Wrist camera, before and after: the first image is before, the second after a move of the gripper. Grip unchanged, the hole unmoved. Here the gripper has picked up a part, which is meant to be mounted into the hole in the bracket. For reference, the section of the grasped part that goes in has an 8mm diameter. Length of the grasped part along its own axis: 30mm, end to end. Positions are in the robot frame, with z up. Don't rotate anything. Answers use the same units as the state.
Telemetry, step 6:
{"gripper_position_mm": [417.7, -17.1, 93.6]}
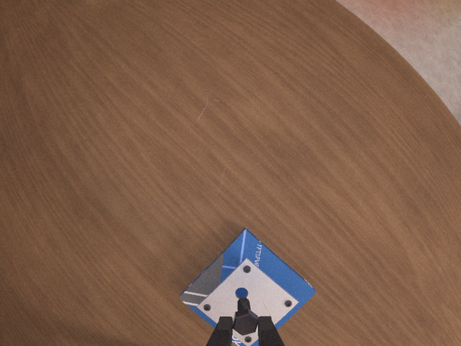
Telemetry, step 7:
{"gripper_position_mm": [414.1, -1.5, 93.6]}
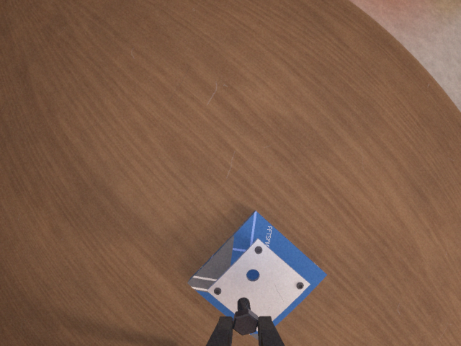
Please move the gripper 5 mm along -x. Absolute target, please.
[409.1, -1.5, 93.6]

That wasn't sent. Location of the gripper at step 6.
[417.7, -17.1, 93.6]

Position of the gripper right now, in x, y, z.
[414.1, -1.5, 93.6]
